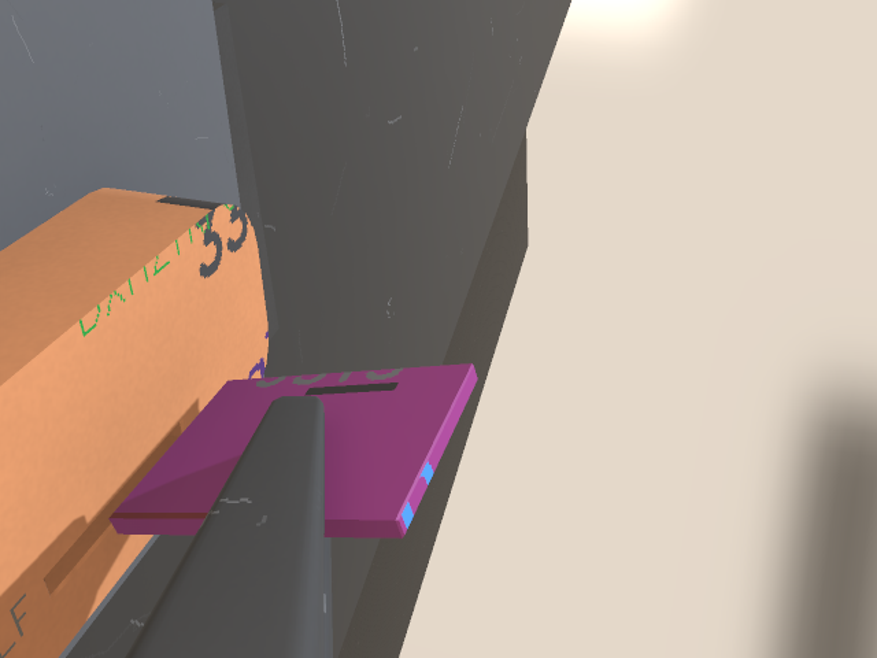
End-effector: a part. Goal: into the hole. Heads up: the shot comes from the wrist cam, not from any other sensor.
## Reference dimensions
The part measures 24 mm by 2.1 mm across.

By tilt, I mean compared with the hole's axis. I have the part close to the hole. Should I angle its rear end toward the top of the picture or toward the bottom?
Bottom
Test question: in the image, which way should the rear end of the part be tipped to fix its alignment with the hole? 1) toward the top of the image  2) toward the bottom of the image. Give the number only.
2
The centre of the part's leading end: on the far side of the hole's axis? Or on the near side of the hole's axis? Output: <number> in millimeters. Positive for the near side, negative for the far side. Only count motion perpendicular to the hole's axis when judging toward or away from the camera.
-3
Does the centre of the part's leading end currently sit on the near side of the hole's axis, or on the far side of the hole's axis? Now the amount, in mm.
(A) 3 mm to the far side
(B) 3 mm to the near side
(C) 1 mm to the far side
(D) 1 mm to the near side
A
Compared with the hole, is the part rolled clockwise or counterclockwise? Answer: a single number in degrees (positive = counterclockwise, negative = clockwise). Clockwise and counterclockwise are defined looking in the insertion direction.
0
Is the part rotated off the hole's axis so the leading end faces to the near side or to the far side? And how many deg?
Far side, 13 deg
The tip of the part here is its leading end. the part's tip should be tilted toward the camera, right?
yes
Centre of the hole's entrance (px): (123, 500)
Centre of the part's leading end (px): (176, 450)
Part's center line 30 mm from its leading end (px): (423, 442)
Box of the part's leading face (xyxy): [106, 380, 233, 534]
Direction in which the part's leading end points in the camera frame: [-0.92, 0.07, 0.39]
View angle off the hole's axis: 59 deg
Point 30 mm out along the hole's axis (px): (389, 562)
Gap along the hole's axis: 3 mm
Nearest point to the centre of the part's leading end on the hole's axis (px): (147, 506)
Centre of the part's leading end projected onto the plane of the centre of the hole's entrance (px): (153, 445)
